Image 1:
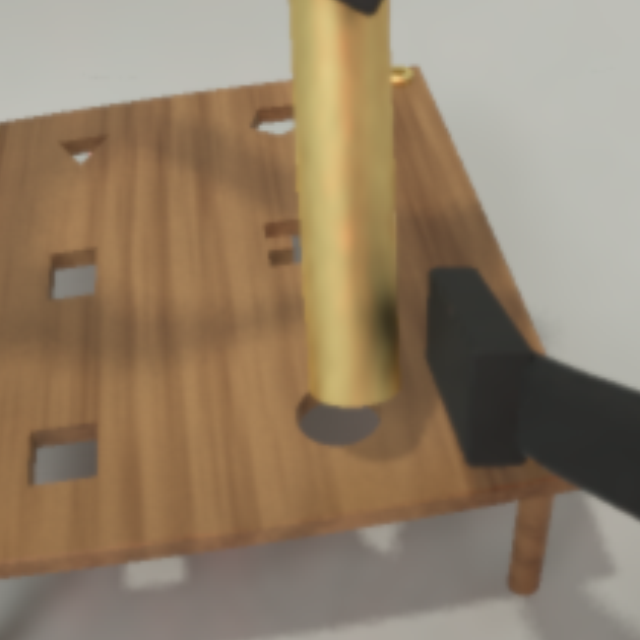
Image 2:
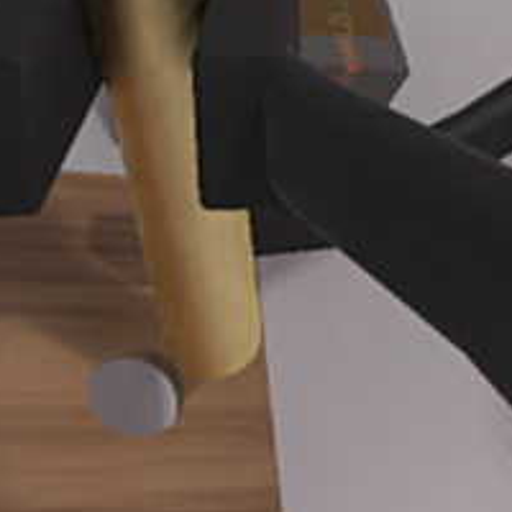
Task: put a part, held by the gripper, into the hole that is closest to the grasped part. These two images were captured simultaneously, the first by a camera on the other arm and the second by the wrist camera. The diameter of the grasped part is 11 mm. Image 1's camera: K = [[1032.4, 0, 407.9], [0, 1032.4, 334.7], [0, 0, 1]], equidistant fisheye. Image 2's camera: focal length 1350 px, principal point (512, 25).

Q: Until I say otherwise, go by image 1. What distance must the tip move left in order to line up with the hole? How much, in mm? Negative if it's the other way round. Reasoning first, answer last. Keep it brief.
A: Tip at (355, 387), hole at (338, 413)
Gap along the axis ≈ 10.7 mm
Pushed straight in, it lands at (358, 445)
Its miss has a component of 17.8 px right
Scale that way ≈ 7.66 px/mm
Offset = 17.8 / 7.66 = 2.3 mm
So: 2.3
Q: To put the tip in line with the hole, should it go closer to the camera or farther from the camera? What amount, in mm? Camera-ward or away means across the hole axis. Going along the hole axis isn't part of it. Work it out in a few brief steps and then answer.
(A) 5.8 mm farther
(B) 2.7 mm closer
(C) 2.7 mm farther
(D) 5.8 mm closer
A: Image 1: tip at (355, 387), hole at (338, 413)
Image 2: tip at (213, 335), hole at (137, 390)
Let g be the gap along the axis, d the offset away from image 1's camera, and s the offset to the right in image 1
s ≈ 2.3 mm
In image 1 it looks 3.0 mm out along the axis: 0.68 g + 0.74 d - 0.01 s = 3.0
In image 2 it looks 4.3 mm across the axis (right is positive): -0.91 d - 0.42 s = 4.3
Solving: g = 10.7 mm, d = -5.8 mm
So: A
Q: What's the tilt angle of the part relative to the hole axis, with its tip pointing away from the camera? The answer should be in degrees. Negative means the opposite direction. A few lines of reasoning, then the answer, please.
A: If it were straight, the part would be seen about 44° from end-on
It's seen about 66° from end-on
Its tail end leans 66 - 44 = 22° farther from the camera, so its tip points closer to the camera
So: -22
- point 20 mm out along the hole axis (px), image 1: (329, 299)
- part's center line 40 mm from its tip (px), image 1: (340, 53)
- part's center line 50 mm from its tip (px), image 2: (164, 55)
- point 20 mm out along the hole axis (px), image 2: (186, 308)
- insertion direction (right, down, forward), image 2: [-0.45, 0.62, 0.65]
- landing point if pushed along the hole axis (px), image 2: (186, 377)
